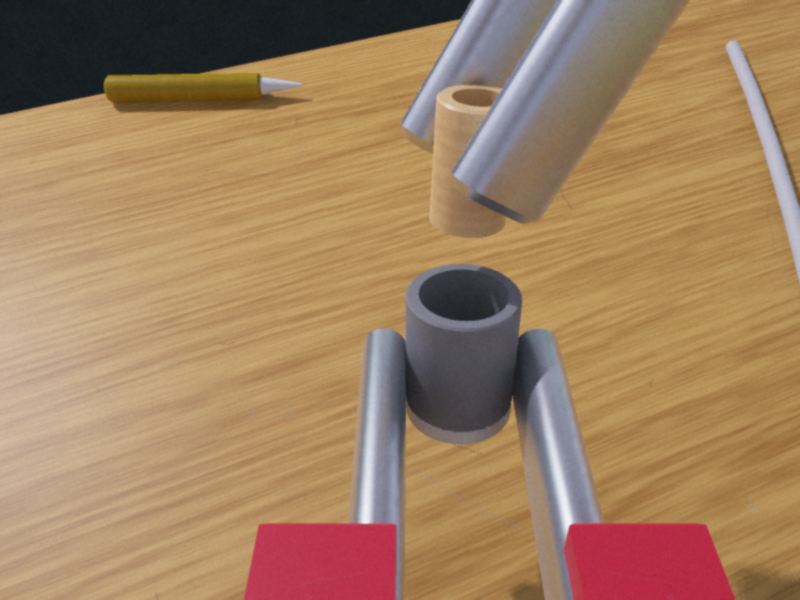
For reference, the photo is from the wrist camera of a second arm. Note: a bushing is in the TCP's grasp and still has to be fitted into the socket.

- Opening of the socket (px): (463, 294)
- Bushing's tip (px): (467, 219)
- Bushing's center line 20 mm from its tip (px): (477, 112)
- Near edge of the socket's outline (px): (462, 321)
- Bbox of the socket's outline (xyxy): [419, 269, 509, 320]
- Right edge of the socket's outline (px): (509, 296)
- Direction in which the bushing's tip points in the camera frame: [-0.04, 0.83, 0.56]
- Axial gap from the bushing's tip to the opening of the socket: 10 mm
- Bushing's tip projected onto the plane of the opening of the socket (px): (465, 267)
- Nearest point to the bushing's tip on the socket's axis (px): (466, 244)
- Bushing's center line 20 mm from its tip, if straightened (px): (472, 113)

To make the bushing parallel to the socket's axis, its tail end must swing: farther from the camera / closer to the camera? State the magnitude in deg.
Closer, 0.9 deg

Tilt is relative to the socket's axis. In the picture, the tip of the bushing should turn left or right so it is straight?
right

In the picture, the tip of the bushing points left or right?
left

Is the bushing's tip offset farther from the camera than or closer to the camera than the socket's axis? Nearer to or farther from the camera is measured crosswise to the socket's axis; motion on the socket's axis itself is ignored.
Farther
